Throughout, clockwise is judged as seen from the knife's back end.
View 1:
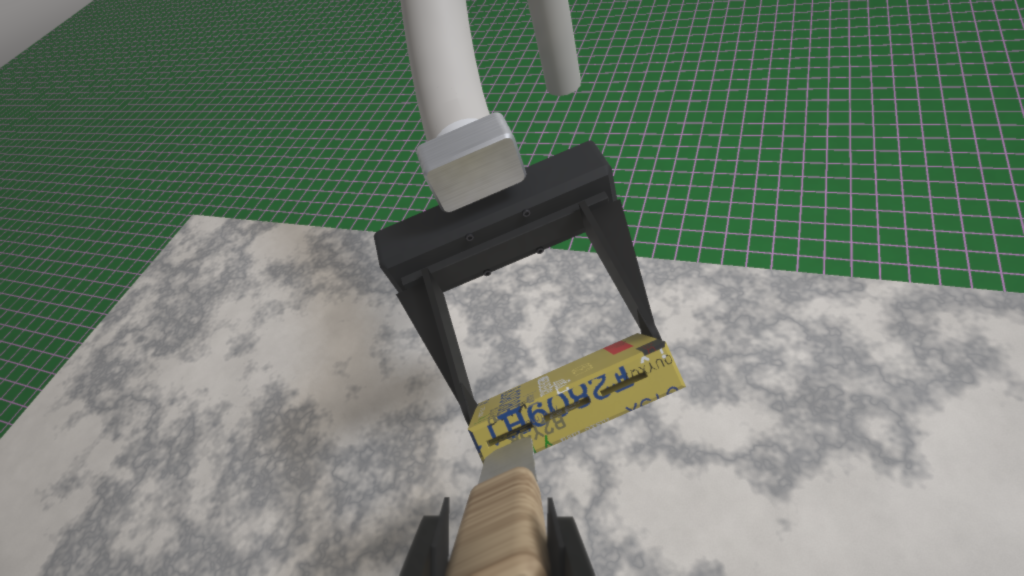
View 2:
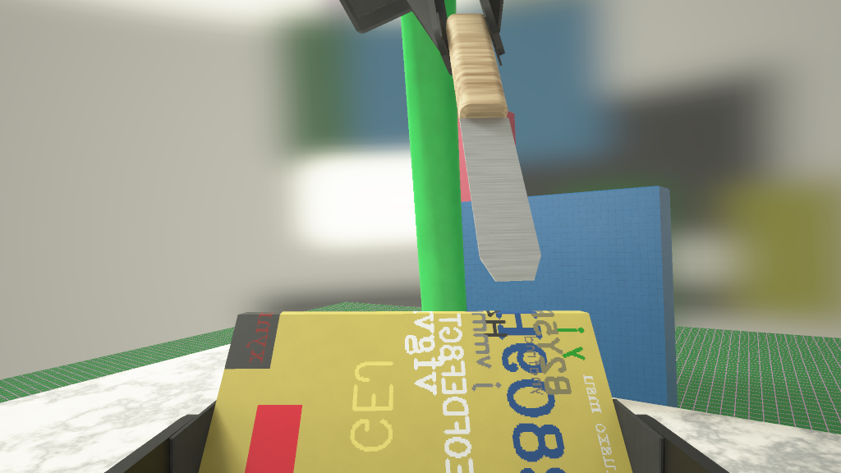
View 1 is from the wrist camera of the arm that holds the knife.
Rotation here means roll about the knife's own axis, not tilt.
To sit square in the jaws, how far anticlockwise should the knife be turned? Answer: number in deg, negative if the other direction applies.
-24
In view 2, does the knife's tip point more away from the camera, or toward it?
toward
